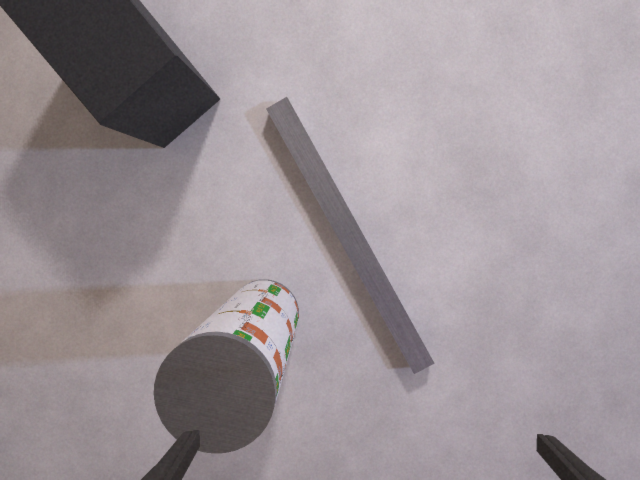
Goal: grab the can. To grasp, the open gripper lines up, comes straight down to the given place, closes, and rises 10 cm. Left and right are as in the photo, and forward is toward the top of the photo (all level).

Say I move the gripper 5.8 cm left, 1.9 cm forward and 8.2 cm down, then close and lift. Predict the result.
The fingers miss it, and close on air.

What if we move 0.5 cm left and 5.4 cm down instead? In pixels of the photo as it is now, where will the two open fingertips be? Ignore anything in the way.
[229, 362] and [454, 364]

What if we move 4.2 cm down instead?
[236, 374] and [478, 376]

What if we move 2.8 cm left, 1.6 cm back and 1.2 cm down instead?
[126, 463] and [421, 467]

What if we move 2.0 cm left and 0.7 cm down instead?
[141, 423] and [454, 426]
